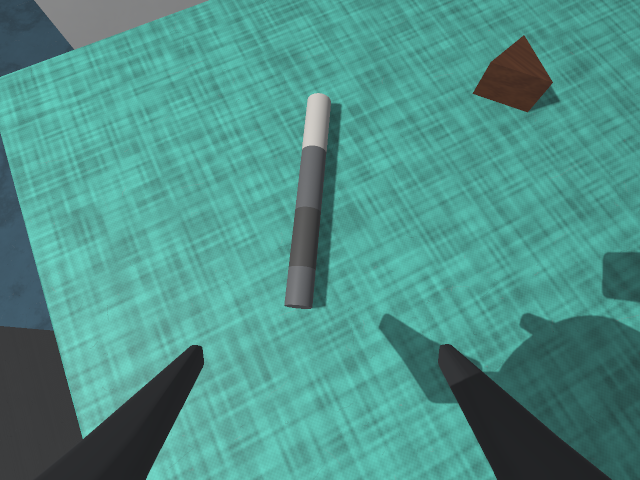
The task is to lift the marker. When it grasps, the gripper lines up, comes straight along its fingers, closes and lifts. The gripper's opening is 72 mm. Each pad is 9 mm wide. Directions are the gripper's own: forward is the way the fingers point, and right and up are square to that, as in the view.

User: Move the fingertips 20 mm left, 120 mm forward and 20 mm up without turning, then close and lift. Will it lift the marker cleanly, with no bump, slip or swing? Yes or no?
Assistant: Yes

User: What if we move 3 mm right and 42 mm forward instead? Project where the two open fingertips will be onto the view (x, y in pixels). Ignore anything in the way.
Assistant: (242, 294) and (414, 294)

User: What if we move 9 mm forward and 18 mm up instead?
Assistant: (206, 289) and (435, 288)

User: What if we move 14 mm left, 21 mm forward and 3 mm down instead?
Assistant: (182, 326) and (380, 326)

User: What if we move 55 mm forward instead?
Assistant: (241, 282) and (400, 281)

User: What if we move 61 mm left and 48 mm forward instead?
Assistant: (98, 289) and (263, 288)
